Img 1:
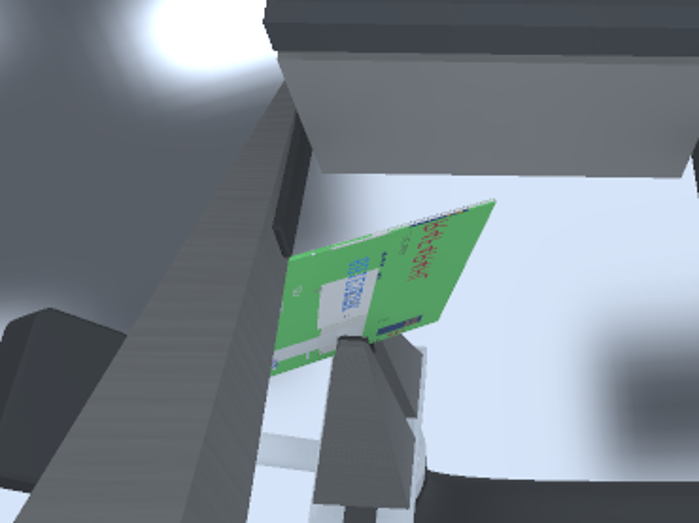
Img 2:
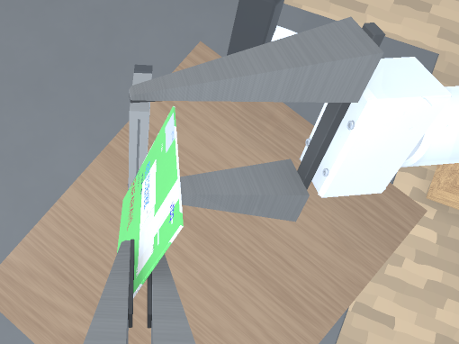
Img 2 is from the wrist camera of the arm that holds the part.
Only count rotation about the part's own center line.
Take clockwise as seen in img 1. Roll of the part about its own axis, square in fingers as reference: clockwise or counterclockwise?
counterclockwise
